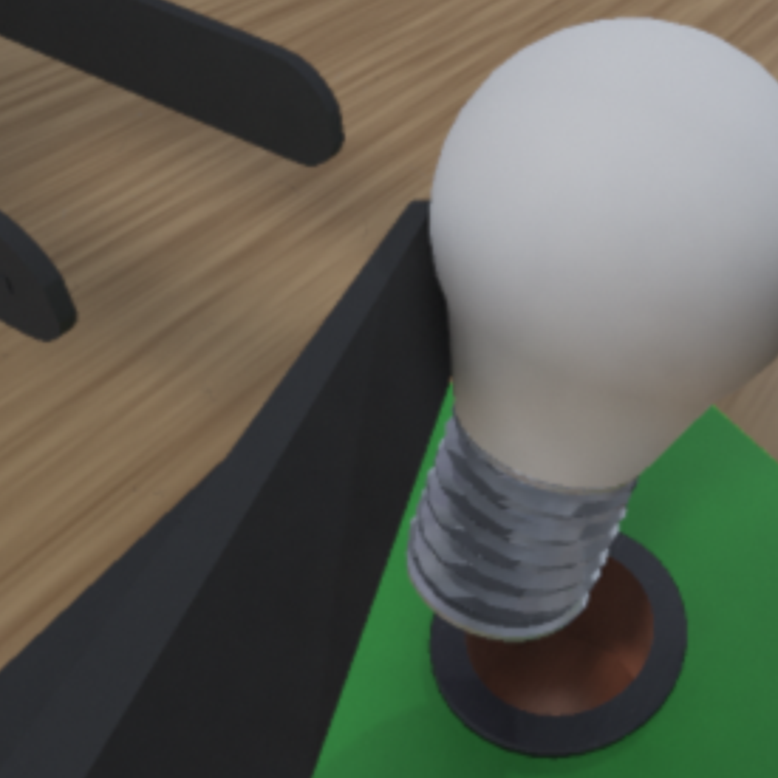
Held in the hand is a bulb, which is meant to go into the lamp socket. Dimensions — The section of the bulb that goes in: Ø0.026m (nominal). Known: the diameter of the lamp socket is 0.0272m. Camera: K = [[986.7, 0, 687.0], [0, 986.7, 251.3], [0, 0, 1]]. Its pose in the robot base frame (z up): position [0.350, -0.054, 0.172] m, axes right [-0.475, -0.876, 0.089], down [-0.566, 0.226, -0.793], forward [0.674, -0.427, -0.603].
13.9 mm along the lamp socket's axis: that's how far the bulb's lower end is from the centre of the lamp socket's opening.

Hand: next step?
Swing the bulb's rear end 18° left and 11° to the near side, pivoting on its leading end. Shift the bulb 0.87 cm right. Then push it straight in.
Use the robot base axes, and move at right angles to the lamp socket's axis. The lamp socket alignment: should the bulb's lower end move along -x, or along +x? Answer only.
-x
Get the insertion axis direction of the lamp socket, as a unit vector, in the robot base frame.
[0.00, 0.00, -1.00]
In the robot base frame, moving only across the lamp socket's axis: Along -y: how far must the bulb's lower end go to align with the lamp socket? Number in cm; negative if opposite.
0.81
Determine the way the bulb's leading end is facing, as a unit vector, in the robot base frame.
[-0.06, 0.35, -0.94]
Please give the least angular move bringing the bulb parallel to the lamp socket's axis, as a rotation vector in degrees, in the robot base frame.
[-20, -4, 0]
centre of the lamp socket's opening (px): (560, 623)
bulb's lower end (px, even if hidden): (496, 569)
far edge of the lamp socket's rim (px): (557, 545)
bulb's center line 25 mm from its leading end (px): (553, 424)
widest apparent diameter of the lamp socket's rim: 189 px
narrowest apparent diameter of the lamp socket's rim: 168 px
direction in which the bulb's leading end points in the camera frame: [-0.36, 0.86, 0.37]
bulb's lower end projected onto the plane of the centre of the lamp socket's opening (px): (499, 627)
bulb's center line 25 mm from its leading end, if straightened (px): (491, 445)
